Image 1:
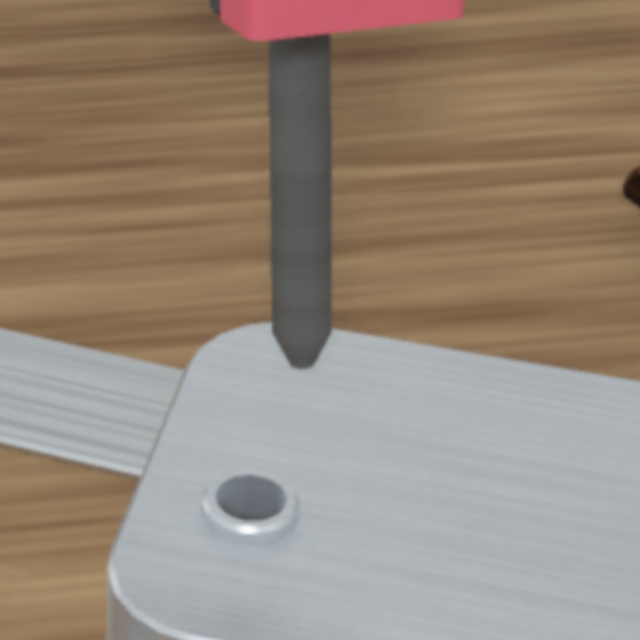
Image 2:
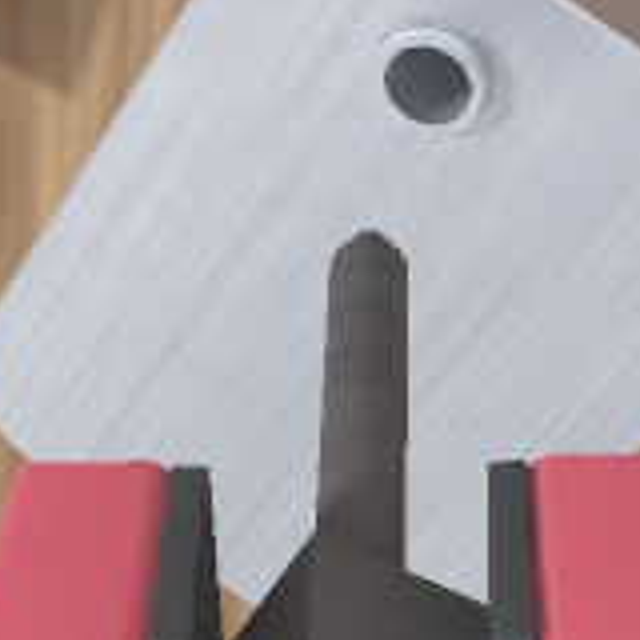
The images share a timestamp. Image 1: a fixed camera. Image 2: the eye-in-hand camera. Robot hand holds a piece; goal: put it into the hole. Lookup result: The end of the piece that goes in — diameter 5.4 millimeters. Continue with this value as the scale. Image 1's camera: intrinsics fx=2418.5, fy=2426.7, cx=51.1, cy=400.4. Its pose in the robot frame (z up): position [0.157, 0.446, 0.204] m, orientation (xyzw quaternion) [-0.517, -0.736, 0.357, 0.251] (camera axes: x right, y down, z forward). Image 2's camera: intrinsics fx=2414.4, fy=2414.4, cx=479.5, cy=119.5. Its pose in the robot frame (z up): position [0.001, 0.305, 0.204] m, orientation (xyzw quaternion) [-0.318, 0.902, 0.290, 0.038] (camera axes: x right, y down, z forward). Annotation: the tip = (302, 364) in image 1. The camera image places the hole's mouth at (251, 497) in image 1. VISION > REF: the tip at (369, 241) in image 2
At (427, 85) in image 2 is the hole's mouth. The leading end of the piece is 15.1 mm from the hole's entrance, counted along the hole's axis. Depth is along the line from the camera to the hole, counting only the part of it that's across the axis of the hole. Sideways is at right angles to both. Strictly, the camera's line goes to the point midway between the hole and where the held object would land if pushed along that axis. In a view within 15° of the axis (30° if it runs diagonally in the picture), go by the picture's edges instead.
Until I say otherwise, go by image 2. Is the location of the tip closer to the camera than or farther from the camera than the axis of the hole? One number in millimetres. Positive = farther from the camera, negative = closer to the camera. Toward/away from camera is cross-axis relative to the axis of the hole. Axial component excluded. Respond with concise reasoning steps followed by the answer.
Image 2: tip at (369, 241), hole at (427, 85)
Image 1: tip at (302, 364), hole at (251, 497)
Let g be the gap along the axis, d the offset away from image 2's camera, and s the offset to the right in image 2
s ≈ 1.7 mm
In image 2 it looks 11.6 mm out along the axis: 0.56 g + 0.83 d - 0.01 s = 11.6
In image 1 it looks 12.5 mm out along the axis: 0.76 g - 0.04 d + 0.65 s = 12.5
Solving: g = 15.2 mm, d = 3.7 mm
=> 3.7
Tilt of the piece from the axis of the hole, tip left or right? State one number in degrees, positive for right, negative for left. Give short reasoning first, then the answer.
Tip at (369, 241)
30 mm back along its center line: (360, 533)
If it were straight, that would be at (223, 513)
The difference has a component of 129.6 px right
At about 16.72 px/mm, that's 129.6 / 16.72 = 7.8 mm
Its rear end leans asin(7.8 / 30) = 15° that way, so its tip points left
=> -15
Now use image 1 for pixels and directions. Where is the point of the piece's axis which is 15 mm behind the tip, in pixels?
(300, 208)
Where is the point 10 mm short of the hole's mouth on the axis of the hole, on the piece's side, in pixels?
(256, 415)
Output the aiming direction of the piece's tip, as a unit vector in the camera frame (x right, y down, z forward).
[0.05, 0.92, 0.38]
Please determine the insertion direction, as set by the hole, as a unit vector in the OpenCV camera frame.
[0.00, 0.79, 0.62]
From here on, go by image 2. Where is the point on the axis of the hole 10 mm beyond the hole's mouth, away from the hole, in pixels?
(389, 154)
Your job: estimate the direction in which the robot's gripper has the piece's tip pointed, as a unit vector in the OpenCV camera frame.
[-0.02, -0.54, 0.84]
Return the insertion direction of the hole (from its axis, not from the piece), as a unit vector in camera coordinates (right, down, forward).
[0.25, -0.50, 0.83]
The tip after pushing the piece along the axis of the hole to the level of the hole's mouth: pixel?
(428, 133)
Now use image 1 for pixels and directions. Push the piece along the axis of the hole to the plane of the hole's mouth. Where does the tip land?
(292, 490)
